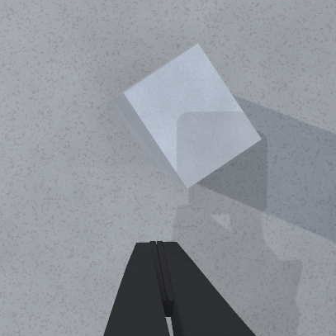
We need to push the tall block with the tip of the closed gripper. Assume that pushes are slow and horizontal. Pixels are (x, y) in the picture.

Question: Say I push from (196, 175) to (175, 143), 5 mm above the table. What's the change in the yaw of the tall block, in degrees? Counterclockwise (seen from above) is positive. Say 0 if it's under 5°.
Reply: 0
